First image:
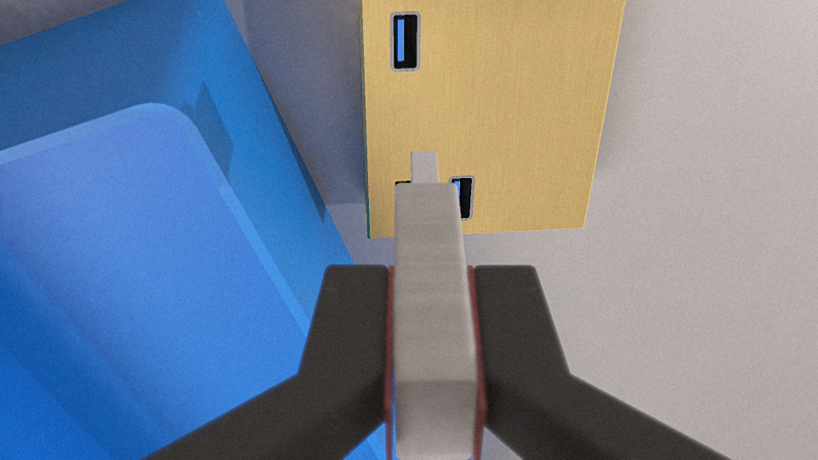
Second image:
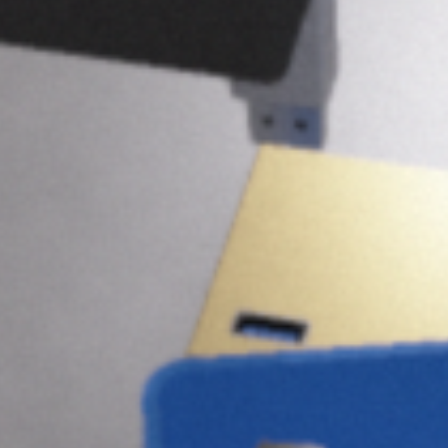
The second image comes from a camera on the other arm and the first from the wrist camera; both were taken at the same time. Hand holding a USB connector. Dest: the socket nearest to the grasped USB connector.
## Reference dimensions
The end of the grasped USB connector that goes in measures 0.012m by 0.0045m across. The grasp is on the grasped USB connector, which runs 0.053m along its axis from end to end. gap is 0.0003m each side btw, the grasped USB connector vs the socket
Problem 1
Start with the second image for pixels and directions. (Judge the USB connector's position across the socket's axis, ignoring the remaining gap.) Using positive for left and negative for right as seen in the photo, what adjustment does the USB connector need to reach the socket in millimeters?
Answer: +4 mm
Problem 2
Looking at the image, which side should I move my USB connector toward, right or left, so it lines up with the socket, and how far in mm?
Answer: Left, 4 mm
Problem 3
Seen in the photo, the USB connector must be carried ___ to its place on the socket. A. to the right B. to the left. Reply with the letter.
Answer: B
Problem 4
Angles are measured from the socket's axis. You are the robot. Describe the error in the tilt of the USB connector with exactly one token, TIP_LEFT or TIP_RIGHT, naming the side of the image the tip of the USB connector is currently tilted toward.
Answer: TIP_RIGHT
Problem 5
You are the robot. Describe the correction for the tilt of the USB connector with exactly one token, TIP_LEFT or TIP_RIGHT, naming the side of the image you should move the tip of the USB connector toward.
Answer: TIP_LEFT
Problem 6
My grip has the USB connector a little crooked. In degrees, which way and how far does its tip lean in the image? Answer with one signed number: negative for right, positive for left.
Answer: -3°
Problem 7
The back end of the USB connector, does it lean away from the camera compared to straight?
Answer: No
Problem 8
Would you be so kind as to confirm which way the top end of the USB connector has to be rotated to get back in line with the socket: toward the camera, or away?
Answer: Away
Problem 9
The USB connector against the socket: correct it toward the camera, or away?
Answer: away
